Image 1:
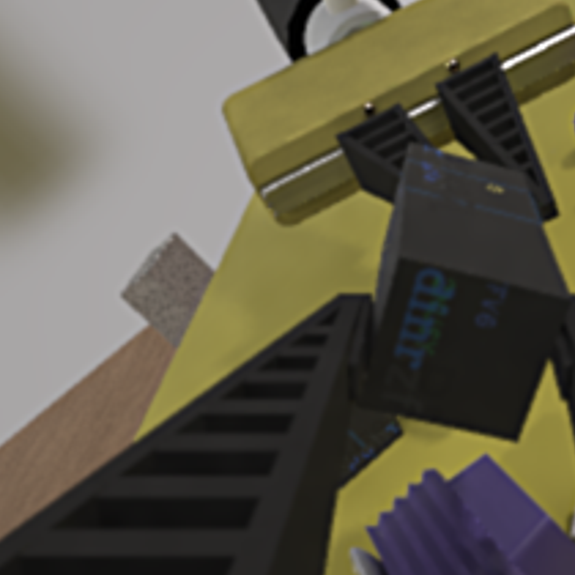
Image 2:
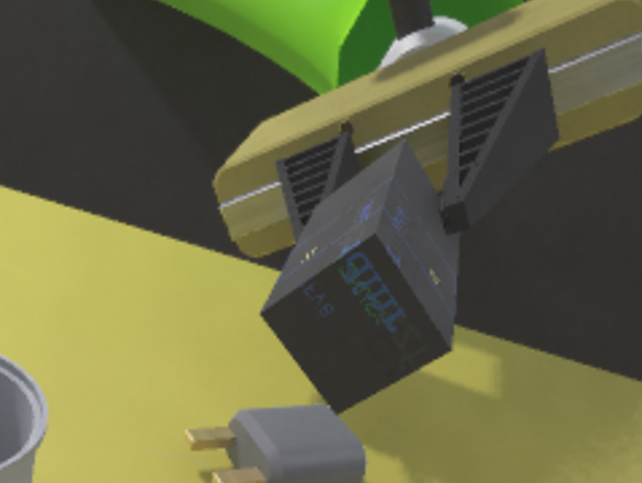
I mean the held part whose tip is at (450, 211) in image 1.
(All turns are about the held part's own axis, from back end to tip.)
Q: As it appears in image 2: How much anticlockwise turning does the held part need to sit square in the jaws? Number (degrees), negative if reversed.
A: -16
